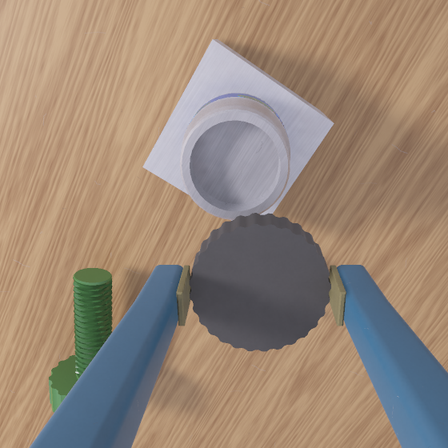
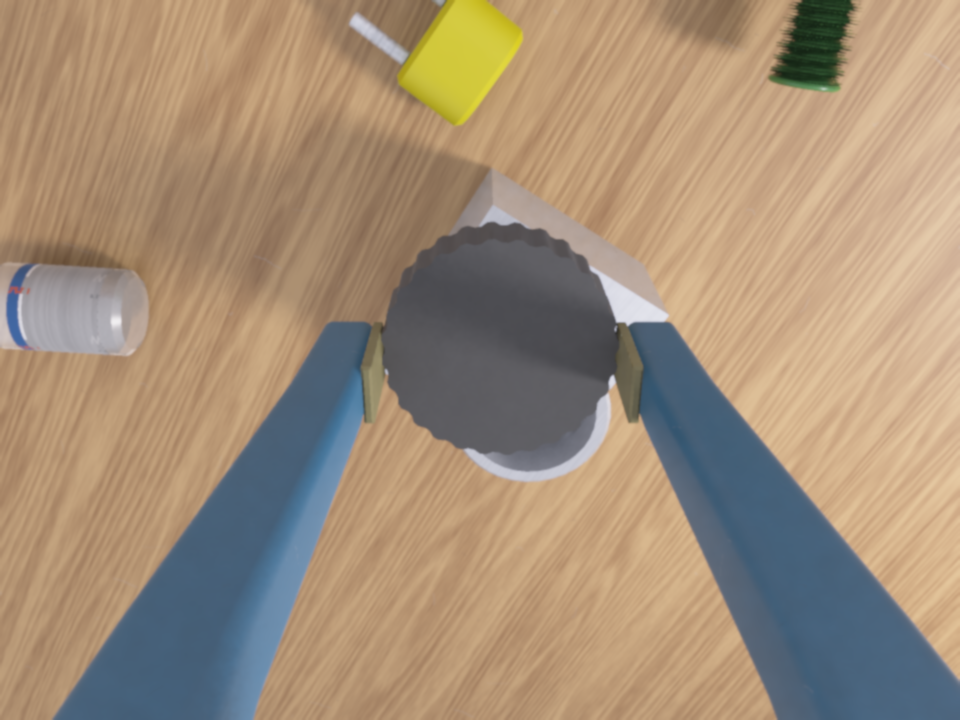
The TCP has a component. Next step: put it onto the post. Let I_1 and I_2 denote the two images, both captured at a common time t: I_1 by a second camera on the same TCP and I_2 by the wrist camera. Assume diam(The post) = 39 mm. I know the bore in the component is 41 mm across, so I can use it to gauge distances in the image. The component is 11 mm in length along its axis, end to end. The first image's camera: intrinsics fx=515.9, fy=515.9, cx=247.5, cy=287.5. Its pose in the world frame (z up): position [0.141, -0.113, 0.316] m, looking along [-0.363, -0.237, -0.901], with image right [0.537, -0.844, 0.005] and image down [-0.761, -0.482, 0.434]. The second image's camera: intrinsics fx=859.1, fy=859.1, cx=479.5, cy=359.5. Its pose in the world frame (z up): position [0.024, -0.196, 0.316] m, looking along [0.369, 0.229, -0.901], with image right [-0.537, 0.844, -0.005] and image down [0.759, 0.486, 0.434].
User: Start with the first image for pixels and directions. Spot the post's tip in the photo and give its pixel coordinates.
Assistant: (235, 167)

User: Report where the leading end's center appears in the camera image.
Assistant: (259, 277)

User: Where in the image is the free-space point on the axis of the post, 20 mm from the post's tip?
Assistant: (233, 181)

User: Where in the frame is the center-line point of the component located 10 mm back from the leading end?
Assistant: (259, 290)

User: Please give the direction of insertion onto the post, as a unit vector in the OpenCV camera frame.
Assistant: [-0.01, -0.43, 0.90]

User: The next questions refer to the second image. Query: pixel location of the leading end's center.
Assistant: (498, 330)

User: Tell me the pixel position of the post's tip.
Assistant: (530, 416)

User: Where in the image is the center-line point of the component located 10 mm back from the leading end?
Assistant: (500, 351)

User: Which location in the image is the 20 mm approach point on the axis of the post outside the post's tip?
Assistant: (534, 460)

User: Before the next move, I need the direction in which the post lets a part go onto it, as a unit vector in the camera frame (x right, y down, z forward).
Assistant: [0.01, -0.43, 0.90]

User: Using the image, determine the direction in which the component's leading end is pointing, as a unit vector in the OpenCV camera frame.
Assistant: [0.00, -0.43, 0.90]

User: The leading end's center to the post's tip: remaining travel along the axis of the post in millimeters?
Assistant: 22.0 mm

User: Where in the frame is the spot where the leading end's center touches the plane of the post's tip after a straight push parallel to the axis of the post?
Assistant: (497, 291)

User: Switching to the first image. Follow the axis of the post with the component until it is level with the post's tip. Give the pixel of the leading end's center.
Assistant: (257, 253)

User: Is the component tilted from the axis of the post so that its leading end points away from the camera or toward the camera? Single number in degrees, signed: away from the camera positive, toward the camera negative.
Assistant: 0

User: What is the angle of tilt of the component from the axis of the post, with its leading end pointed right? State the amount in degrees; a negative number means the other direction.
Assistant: 0

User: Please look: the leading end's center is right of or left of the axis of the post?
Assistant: right

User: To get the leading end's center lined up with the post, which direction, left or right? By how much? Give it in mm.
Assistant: left, 8.0 mm

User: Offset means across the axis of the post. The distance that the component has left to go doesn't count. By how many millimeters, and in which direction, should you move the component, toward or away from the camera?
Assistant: 32.4 mm toward the camera

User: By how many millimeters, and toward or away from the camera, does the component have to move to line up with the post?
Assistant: 32.4 mm toward the camera.
